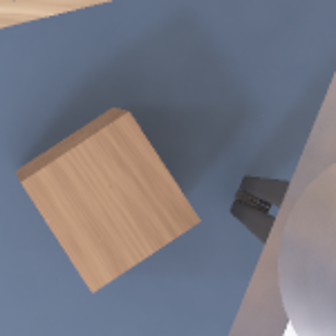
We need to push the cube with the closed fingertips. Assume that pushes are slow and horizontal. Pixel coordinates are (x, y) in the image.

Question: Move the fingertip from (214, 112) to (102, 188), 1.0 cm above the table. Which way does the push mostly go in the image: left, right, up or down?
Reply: left

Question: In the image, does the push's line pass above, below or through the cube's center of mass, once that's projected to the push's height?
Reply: Through it

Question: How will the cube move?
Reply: It slides along with almost no turn.
